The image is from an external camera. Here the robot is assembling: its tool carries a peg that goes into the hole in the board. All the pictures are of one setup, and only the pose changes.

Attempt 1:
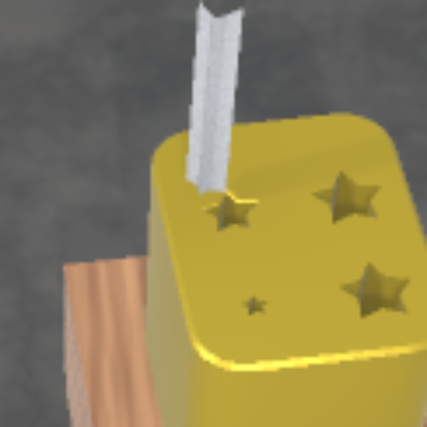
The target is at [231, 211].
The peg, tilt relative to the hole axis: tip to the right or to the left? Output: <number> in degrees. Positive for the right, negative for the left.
-0.5

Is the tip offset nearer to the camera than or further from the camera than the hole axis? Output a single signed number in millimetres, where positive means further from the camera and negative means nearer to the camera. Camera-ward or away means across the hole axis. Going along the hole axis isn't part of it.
4.0
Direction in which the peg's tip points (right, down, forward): [0.02, 0.61, 0.79]

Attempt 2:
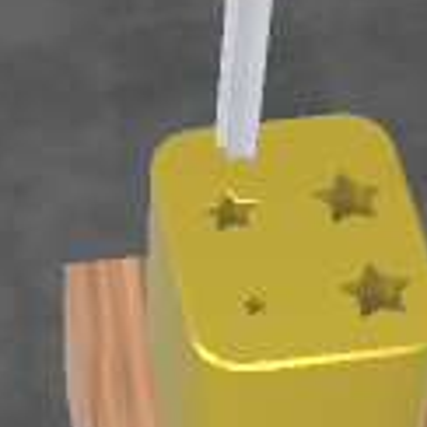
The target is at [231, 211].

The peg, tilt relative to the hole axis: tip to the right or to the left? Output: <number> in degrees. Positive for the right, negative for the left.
-0.2

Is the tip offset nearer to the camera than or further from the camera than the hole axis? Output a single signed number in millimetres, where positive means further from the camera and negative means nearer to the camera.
-0.6
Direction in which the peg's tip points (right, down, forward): [0.03, 0.58, 0.82]

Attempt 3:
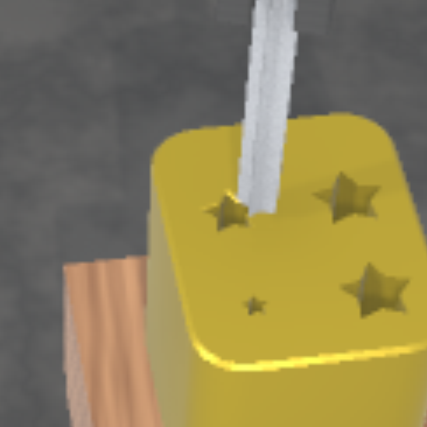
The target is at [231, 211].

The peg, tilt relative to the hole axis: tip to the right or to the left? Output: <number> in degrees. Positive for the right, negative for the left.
-0.2
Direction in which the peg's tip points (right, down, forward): [0.02, 0.62, 0.79]

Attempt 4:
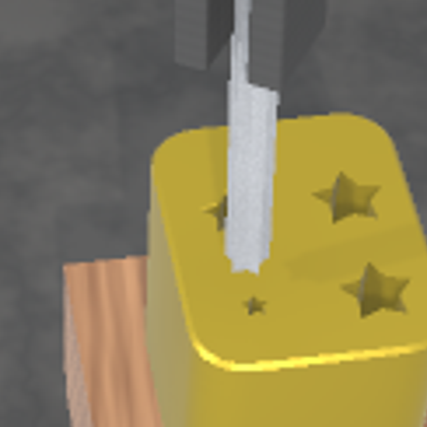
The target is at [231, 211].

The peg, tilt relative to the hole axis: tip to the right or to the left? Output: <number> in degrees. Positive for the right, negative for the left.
2.5

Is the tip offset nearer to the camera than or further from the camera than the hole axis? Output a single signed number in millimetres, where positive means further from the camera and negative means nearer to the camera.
-21.9
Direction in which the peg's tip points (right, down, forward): [0.07, 0.63, 0.77]

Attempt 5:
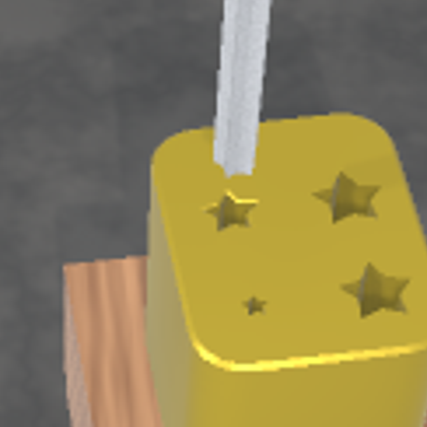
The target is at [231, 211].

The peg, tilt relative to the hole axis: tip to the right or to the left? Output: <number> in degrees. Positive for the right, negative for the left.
0.0

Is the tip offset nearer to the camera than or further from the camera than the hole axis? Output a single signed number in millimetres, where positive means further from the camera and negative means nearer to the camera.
0.0
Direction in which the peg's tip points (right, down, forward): [0.03, 0.58, 0.81]

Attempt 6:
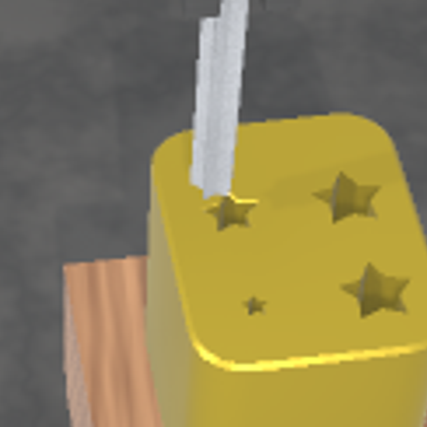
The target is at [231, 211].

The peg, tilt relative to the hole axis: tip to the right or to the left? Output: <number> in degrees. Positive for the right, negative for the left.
-0.2

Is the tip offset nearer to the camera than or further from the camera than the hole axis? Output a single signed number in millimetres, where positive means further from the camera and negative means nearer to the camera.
-1.1
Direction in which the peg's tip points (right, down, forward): [0.03, 0.58, 0.81]

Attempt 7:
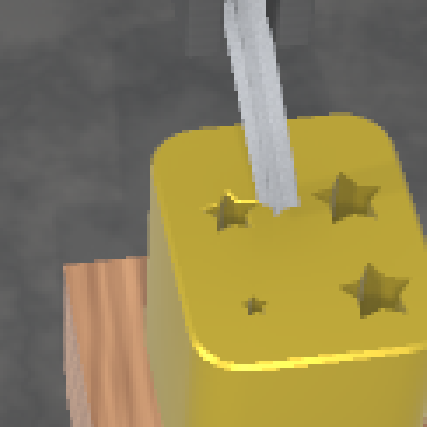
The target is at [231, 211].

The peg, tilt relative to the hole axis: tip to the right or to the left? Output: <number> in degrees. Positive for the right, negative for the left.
10.9

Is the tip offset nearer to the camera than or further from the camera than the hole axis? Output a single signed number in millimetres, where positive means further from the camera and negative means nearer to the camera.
2.6
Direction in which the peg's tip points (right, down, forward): [0.23, 0.53, 0.82]
